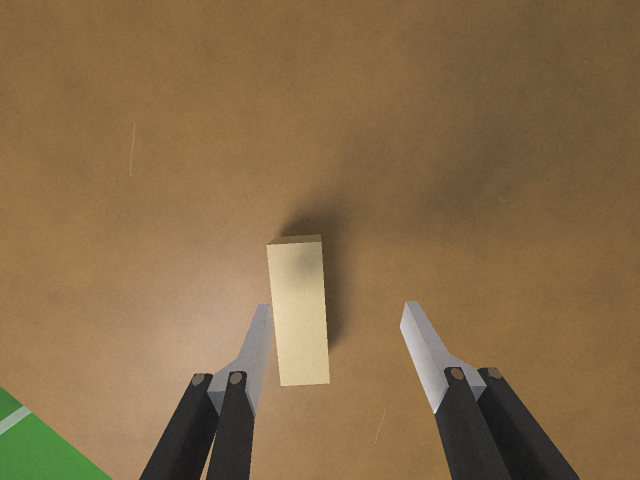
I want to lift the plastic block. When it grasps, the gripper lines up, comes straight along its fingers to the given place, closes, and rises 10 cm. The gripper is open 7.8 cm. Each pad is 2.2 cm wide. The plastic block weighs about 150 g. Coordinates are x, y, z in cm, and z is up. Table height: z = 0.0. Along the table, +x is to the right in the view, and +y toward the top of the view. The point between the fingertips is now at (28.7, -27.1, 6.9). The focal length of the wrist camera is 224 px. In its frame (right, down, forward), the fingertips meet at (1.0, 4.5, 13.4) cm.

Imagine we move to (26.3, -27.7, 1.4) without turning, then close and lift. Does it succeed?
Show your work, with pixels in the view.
Open fingertips: (257, 291) and (349, 289)
Their height above the table: 1.4 cm
Way in: clear.
The fingers overlap it by 2.8 cm from their tips.
Width at the pads: 3.9 cm
Once gripped, the pads press on it head-on.
Weight: about 150 g
Center of mass: (301, 306)
The pads can hold that.
Answer: Yes.
